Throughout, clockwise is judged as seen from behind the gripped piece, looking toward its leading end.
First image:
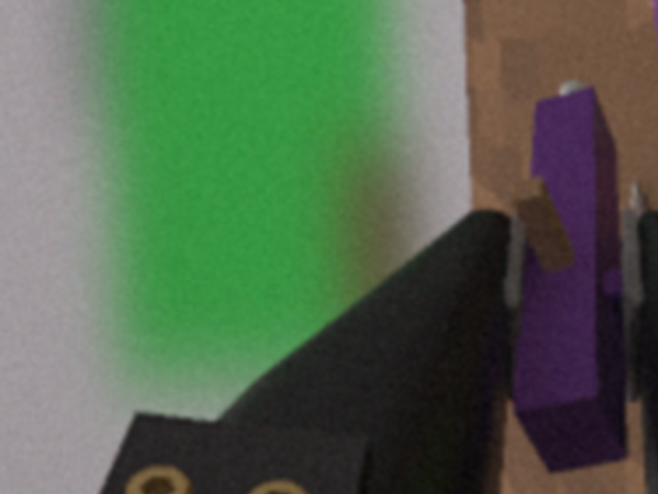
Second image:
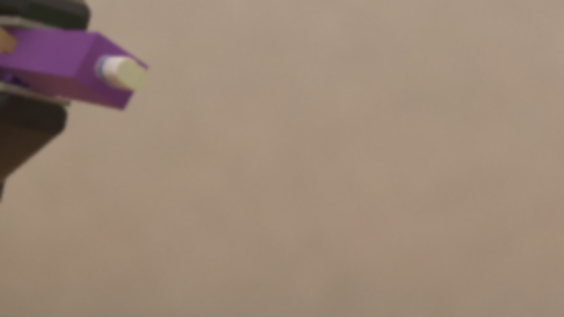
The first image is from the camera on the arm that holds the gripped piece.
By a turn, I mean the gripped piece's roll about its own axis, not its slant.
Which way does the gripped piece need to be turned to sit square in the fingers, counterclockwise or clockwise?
Clockwise
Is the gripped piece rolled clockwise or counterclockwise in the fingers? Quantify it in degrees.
Counterclockwise, 18.2°
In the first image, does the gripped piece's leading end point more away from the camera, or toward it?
Away
